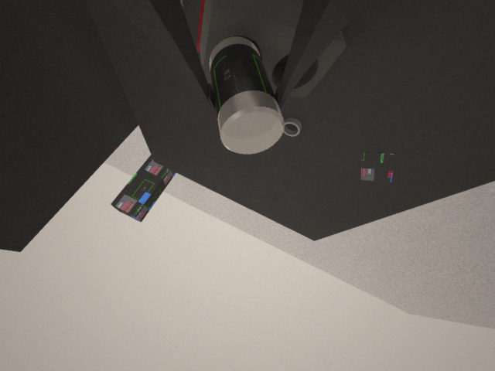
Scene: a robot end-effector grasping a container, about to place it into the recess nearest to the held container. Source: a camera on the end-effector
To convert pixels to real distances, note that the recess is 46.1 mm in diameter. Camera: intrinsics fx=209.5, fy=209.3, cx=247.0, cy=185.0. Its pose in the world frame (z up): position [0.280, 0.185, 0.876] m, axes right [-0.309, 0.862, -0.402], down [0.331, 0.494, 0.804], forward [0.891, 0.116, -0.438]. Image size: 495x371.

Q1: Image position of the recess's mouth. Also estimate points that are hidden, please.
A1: (236, 60)

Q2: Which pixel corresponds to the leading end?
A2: (234, 63)

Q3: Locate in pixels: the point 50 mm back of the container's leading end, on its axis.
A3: (244, 102)

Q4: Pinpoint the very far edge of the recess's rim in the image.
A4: (239, 80)

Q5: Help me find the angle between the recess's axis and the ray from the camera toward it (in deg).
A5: 41°

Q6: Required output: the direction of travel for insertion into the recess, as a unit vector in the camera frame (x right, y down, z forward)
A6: [-0.12, -0.94, 0.31]

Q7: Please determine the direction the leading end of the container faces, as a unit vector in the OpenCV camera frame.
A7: [-0.18, -0.86, 0.48]

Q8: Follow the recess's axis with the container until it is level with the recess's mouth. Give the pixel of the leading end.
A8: (233, 53)

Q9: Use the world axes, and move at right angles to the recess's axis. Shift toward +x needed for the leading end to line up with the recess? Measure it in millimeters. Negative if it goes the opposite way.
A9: 6.3

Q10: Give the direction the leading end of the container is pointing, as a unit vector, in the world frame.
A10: [0.20, -0.52, -0.83]

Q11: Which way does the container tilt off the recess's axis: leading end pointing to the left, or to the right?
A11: left

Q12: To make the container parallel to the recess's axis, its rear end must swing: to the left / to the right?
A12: left

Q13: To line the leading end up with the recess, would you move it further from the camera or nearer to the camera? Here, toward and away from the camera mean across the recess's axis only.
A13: further

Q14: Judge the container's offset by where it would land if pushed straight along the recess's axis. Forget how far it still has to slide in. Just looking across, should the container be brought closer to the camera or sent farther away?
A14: farther away

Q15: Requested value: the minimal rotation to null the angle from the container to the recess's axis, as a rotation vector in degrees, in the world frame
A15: [0, 10, -6]

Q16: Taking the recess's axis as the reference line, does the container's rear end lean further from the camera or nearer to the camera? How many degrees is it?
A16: nearer, 11°
